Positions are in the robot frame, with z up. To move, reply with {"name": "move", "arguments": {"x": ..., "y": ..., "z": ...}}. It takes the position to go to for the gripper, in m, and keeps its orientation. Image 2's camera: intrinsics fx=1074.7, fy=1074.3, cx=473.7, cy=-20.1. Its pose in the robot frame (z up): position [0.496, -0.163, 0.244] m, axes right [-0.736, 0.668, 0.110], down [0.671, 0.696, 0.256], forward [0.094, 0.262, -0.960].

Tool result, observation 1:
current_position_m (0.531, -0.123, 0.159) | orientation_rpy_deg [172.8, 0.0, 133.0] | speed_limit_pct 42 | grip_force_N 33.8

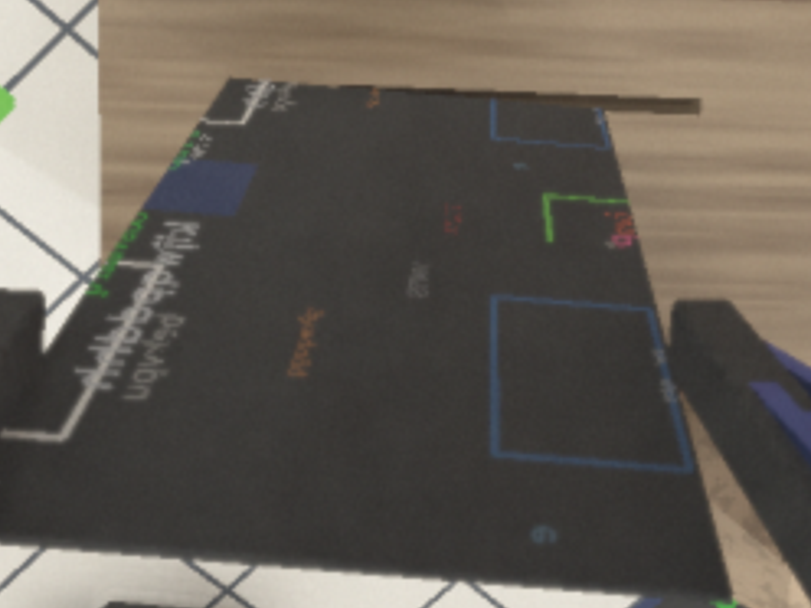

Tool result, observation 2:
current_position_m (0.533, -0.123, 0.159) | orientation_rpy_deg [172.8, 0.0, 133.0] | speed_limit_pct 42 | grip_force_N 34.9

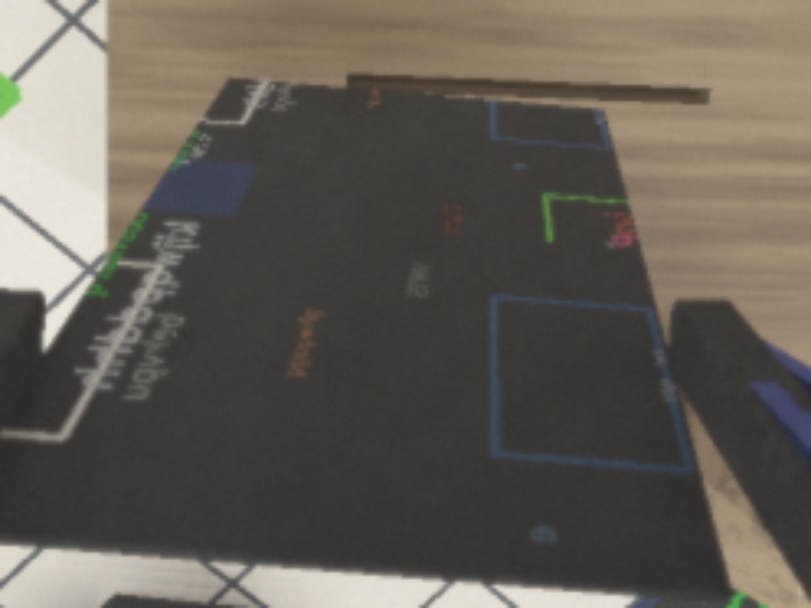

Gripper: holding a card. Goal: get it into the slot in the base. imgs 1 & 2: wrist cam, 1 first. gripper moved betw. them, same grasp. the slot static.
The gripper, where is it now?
(0.533, -0.123, 0.159)
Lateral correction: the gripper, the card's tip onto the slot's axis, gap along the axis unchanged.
{"name": "move", "arguments": {"x": 0.521, "y": -0.110, "z": 0.159}}
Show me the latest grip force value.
34.9 N
